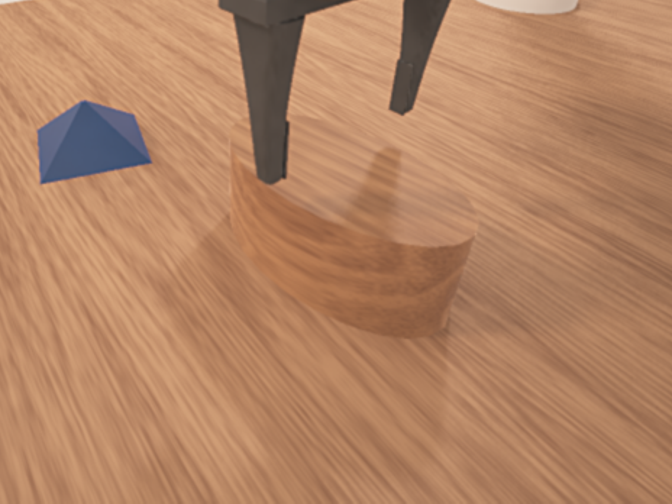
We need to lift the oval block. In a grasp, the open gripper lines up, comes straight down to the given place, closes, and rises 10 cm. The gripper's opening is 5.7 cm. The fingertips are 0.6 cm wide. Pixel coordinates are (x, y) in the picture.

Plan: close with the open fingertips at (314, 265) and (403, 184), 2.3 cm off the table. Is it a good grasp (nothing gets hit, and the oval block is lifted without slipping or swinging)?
Yes
